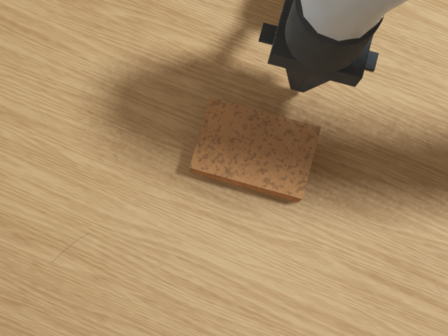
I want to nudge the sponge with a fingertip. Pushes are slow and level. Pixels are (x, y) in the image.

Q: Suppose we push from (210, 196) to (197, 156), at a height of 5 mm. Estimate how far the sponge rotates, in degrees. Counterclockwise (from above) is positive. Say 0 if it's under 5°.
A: -17
